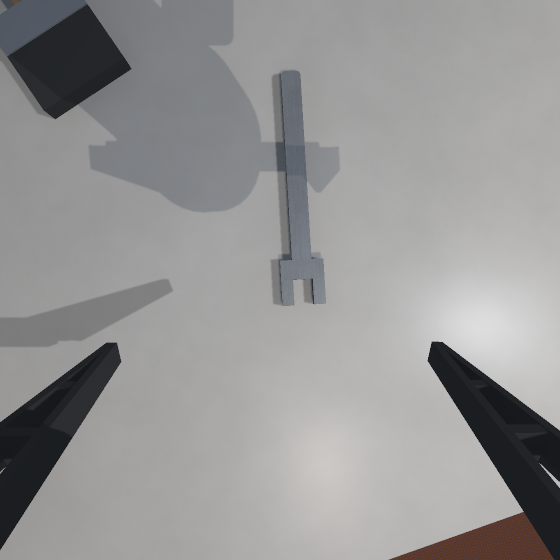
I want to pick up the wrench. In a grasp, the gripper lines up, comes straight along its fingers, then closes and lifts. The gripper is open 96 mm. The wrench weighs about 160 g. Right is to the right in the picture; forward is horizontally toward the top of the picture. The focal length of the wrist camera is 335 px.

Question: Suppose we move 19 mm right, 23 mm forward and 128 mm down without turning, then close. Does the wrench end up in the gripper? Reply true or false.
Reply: true
